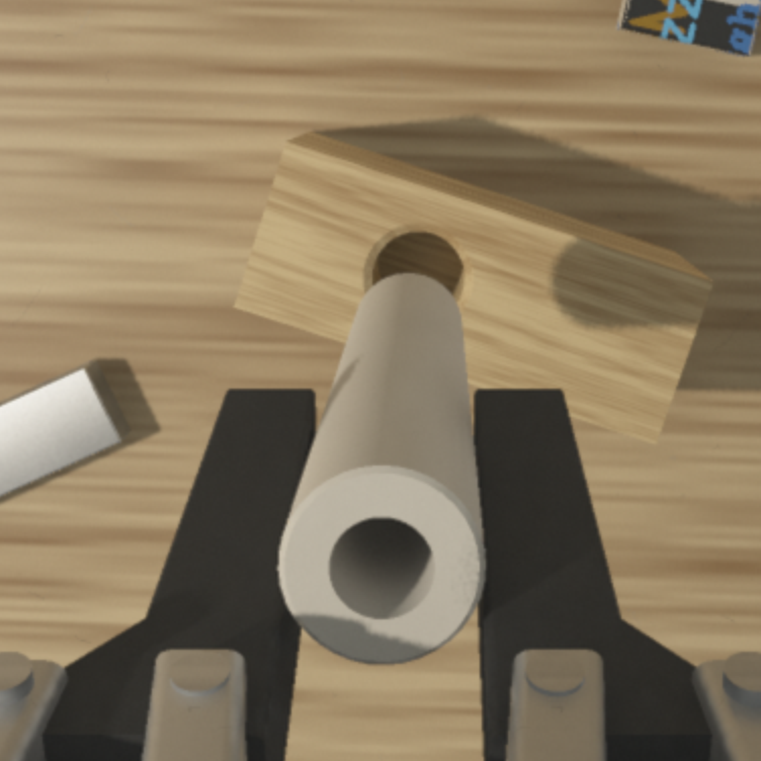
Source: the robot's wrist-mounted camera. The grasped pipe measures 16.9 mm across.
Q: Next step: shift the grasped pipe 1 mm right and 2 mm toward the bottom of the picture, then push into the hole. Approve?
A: Not yet. That move goes the wrong way. Shift the grasped pipe 1 mm right and 2 mm toward the top of the picture. Then guide it straight in.

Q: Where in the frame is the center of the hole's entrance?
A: [418, 278]

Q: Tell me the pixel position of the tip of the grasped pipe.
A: [408, 326]

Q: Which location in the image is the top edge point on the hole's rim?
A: [418, 232]

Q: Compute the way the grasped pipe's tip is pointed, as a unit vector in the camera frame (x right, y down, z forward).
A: [0.00, -0.12, 0.99]

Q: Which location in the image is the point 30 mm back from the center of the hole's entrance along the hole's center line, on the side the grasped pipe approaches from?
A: [414, 303]

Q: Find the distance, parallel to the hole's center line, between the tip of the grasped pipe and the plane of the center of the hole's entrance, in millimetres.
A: Can't tell exactly when looking along the axis: about 31 to 60 mm. A look from the side would settle it.

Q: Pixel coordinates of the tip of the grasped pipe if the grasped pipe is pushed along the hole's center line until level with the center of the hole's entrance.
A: [414, 288]

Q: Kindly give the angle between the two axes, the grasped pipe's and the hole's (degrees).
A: 1°
